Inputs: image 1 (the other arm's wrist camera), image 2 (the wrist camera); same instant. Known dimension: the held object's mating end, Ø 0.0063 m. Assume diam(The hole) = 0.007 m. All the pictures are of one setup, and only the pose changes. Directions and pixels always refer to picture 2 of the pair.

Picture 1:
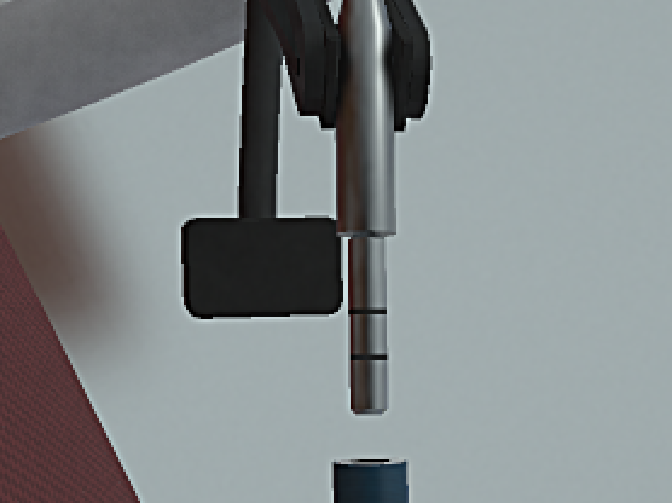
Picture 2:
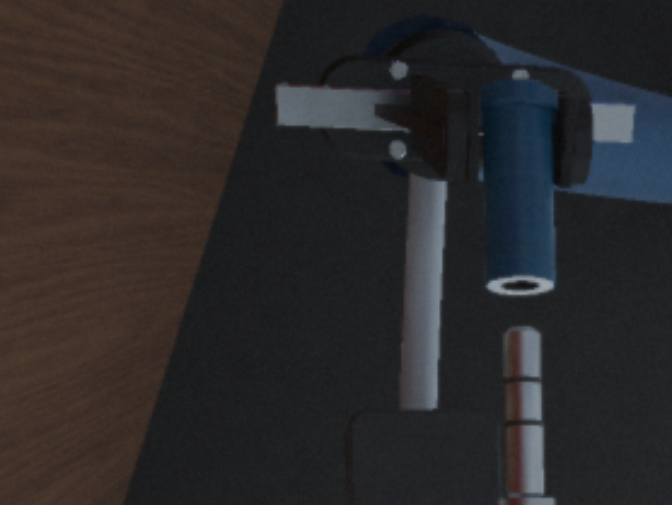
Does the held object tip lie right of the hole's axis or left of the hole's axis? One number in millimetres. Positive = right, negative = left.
0.0
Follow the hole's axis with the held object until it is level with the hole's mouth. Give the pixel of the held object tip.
(520, 285)
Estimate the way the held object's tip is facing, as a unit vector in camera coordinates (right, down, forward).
[-0.03, -0.99, 0.13]

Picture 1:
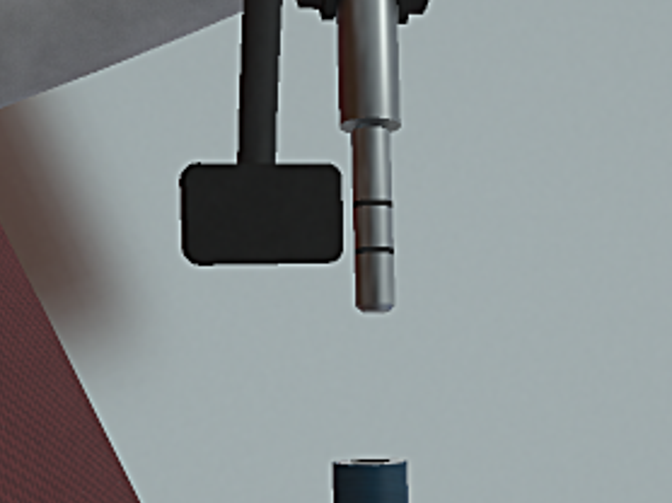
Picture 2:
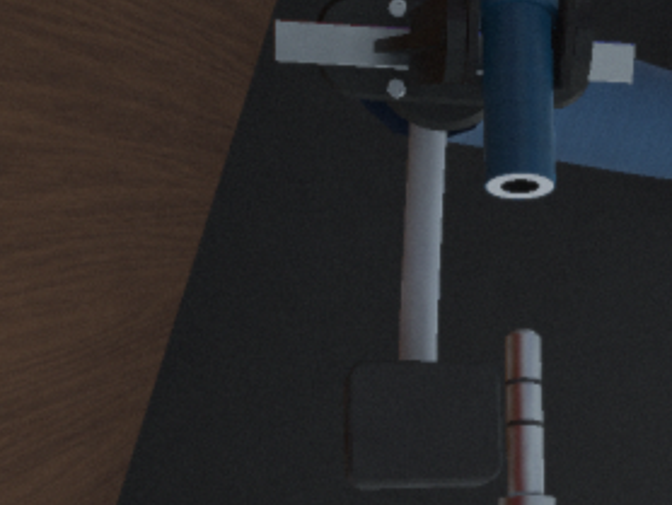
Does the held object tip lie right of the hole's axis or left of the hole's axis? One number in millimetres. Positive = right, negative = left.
-0.2
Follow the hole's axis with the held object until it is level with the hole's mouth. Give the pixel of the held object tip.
(519, 201)
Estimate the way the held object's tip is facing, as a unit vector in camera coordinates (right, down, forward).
[-0.03, -0.98, 0.20]
